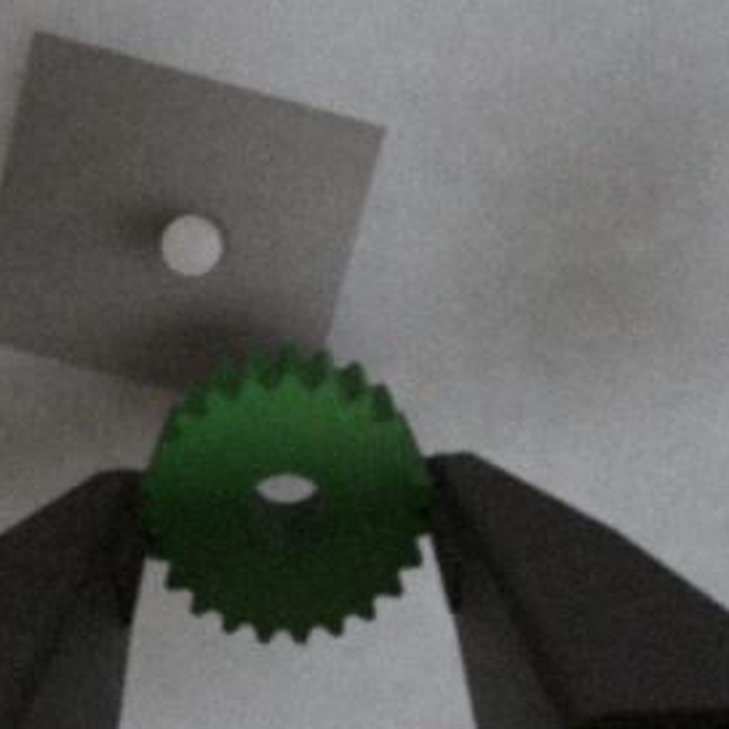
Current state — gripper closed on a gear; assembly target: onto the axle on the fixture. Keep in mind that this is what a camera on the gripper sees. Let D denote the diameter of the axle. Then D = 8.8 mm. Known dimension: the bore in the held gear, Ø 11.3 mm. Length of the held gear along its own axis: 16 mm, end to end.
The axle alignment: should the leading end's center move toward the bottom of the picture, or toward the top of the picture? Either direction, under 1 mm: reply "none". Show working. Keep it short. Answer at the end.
Leading end at x=286, y=467, axle at x=191, y=246
Gap along the axis ≈ 3.5 mm
Pushed straight on, it lands at x=285, y=460
Its miss has a component of 214.6 px toward the bottom of the picture
Scale that way ≈ 6.51 px/mm
Offset = 214.6 / 6.51 = 33.0 mm
=> Up
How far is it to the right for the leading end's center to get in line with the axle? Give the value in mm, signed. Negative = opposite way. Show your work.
Leading end at x=286, y=467, axle at x=191, y=246
Gap along the axis ≈ 3.5 mm
Pushed straight on, it lands at x=285, y=460
Its miss has a component of 93.3 px to the right
Scale that way ≈ 6.6 px/mm
Offset = 93.3 / 6.6 = 14.1 mm
=> -14.1
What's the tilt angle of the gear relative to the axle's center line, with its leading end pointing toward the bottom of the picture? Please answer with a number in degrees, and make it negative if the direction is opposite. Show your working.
Leading end at x=286, y=467
10 mm back along its center line: x=286, y=496
If it were straight, that would be at x=287, y=489
The difference has a component of 7.1 px toward the bottom of the picture
At about 6.96 px/mm, that's 7.1 / 6.96 = 1.0 mm
Its back end leans asin(1.0 / 10) = 6° that way, so its leading end points toward the top of the picture
=> -6
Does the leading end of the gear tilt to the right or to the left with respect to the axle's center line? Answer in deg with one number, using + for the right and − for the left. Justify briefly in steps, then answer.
Leading end at x=286, y=467
10 mm back along its center line: x=286, y=496
If it were straight, that would be at x=287, y=489
The difference has a component of 0.8 px to the left
At about 7.23 px/mm, that's 0.8 / 7.23 = 0.1 mm
Its back end leans asin(0.1 / 10) = 1° that way, so its leading end points to the right
=> 1
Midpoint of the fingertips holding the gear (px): x=285, y=483
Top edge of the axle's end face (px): x=190, y=216
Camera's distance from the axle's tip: 12.6 cm
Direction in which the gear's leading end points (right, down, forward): [0.02, -0.24, 0.97]
